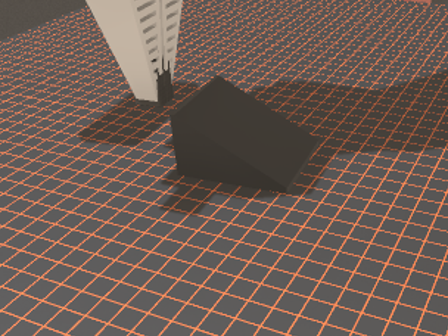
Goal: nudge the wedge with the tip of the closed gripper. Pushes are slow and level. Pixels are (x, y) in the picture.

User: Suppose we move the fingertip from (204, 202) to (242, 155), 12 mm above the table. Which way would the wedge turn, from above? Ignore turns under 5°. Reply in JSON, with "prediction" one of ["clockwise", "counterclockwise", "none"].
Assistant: {"prediction": "counterclockwise"}
